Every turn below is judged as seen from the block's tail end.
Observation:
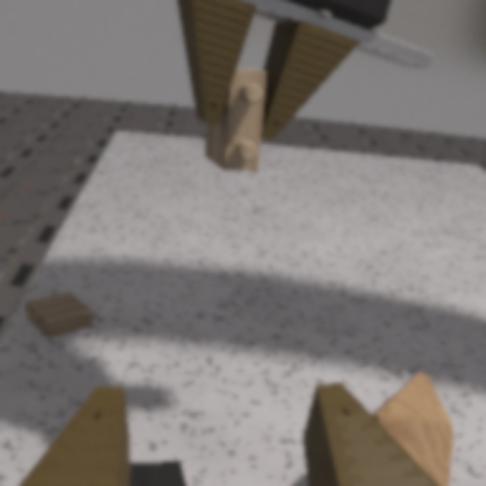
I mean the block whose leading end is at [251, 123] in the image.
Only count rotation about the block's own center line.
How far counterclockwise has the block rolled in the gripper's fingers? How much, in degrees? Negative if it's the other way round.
-11.9
